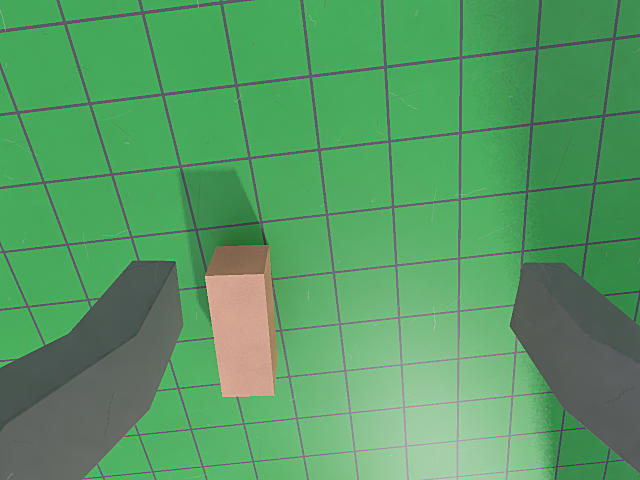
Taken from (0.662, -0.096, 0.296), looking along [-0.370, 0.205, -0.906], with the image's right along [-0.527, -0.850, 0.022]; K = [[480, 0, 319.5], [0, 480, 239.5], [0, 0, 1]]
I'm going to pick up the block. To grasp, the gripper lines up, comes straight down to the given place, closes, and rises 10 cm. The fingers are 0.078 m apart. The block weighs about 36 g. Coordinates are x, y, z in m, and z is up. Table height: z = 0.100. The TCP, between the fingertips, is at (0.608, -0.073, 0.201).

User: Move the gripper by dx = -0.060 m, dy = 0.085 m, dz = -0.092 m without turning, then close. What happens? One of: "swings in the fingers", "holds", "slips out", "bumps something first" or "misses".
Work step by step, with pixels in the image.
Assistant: Open fingertips: (165, 366) and (326, 366)
Their height above the table: 0.009 m
Way in: clear.
The fingers overlap it by 0.018 m from their tips.
Width at the pads: 0.022 m
Once gripped, the pads press on it head-on.
Weight: about 36 g
Center of mass: (245, 321), 0.028 m horizontally from the middle of where it's gripped
The pads can hold that.
Answer: holds
